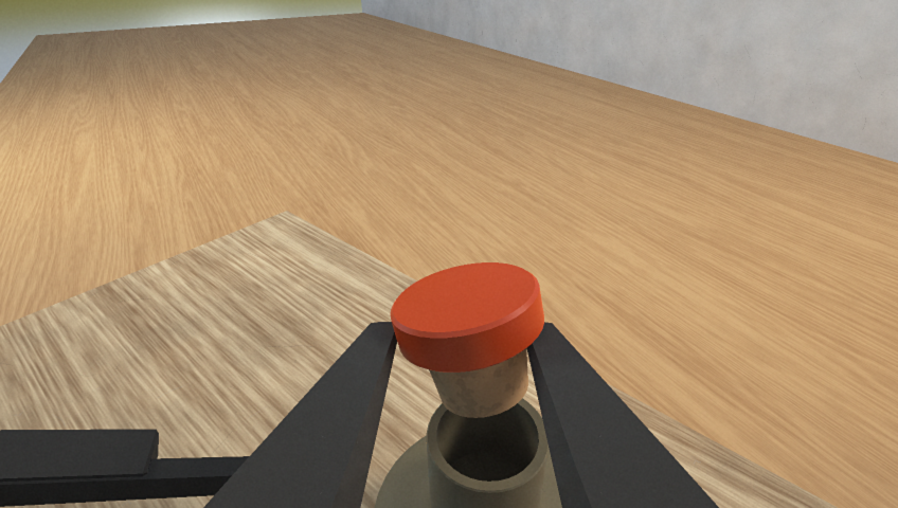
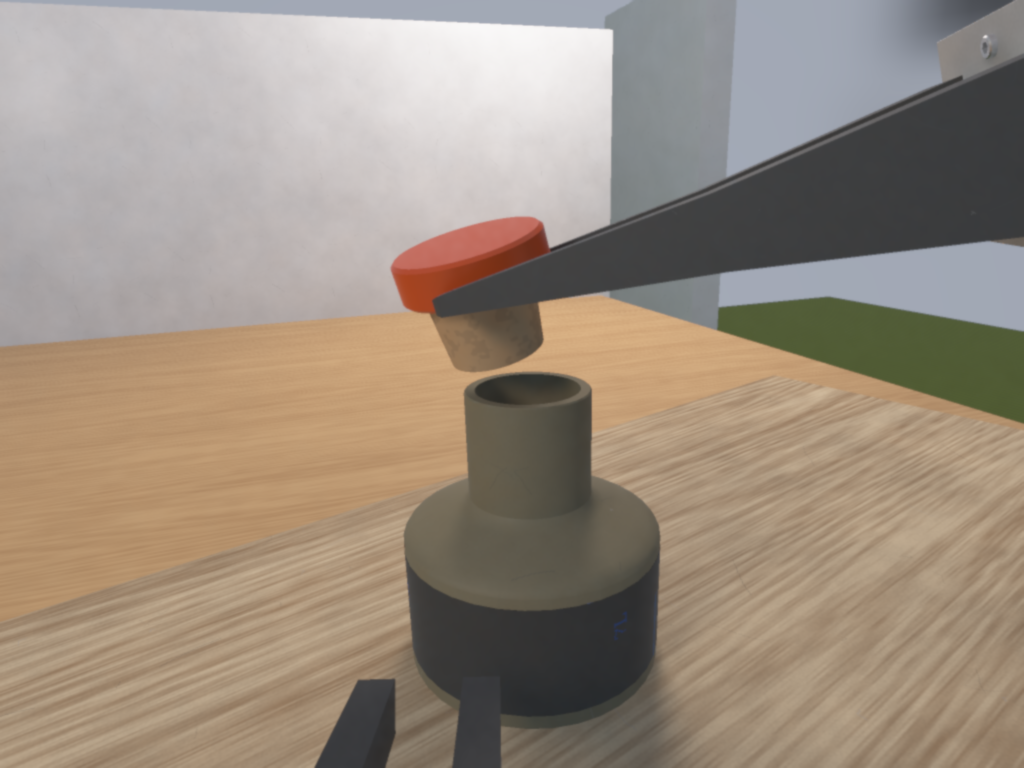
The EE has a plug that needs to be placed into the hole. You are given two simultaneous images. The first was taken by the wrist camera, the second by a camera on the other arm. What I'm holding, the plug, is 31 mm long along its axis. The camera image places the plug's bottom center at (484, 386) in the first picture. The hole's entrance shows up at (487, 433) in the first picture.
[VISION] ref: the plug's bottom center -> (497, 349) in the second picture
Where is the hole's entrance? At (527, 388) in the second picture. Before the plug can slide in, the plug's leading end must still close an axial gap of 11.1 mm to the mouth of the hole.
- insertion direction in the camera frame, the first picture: [0.00, 0.84, 0.54]
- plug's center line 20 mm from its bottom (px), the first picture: (471, 328)
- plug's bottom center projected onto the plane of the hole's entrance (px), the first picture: (483, 411)
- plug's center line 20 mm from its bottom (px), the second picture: (477, 282)
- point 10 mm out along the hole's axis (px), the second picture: (526, 353)
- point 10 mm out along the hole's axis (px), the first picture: (488, 411)

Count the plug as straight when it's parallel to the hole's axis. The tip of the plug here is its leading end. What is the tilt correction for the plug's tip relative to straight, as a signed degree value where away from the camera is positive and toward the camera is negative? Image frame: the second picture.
-9°

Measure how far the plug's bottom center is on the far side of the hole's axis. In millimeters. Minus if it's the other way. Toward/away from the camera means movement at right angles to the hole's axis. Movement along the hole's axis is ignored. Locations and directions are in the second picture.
0.9
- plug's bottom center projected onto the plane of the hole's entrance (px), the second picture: (499, 388)

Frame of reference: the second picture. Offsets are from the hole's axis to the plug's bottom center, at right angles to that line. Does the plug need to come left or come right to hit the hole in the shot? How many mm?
Right, 8.0 mm

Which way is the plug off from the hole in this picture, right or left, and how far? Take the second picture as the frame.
Left, 8.0 mm

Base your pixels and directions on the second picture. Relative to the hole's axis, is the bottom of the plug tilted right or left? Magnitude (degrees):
13° right

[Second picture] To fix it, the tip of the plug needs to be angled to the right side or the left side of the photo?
It needs to be angled to the left side.

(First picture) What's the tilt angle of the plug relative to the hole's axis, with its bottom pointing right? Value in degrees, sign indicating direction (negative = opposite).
12
